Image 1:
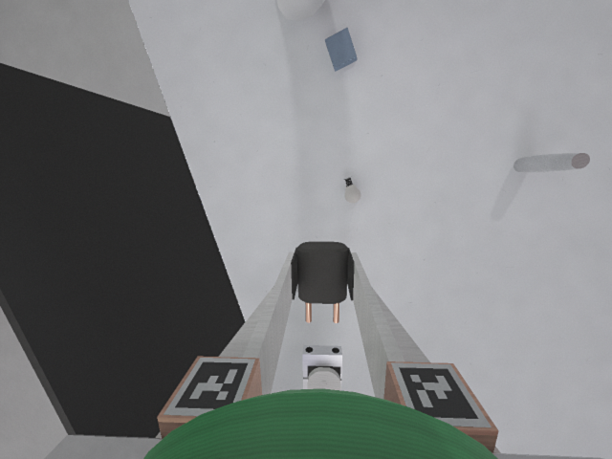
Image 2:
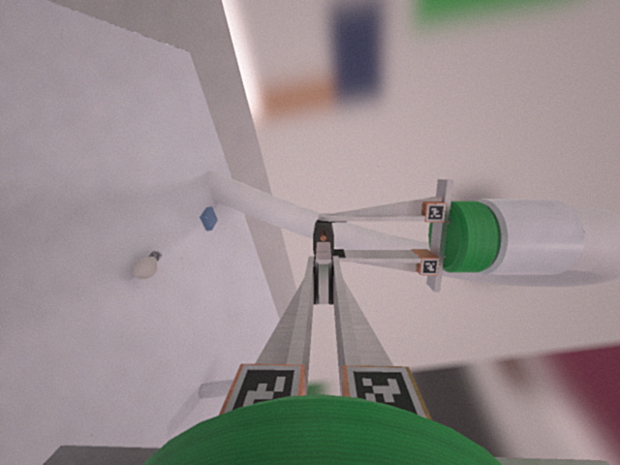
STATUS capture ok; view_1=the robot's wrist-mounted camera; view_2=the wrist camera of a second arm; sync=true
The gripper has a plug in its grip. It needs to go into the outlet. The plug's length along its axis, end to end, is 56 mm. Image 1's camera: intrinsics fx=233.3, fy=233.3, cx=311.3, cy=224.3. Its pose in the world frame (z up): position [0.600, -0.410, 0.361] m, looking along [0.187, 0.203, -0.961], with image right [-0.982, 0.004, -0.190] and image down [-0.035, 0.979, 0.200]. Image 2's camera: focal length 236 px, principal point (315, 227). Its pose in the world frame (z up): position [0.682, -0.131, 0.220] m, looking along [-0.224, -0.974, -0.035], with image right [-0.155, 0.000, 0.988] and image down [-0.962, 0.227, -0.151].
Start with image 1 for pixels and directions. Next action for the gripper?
It's lined up and straight, so push it straight in.
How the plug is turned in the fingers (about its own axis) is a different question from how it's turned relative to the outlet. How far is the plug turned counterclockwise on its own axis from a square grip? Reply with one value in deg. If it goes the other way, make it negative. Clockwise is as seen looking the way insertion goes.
0.0
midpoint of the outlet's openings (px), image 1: (322, 350)
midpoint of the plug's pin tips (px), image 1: (322, 321)
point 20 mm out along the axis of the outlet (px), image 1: (322, 325)
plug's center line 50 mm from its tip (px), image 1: (322, 253)
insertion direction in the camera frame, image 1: [0.01, 0.97, 0.23]
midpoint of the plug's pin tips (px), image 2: (323, 250)
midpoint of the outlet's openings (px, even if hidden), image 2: (323, 261)
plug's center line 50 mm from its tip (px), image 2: (323, 234)
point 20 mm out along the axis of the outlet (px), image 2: (323, 251)
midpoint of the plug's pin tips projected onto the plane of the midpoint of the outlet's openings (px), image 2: (323, 261)
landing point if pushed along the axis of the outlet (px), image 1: (322, 350)
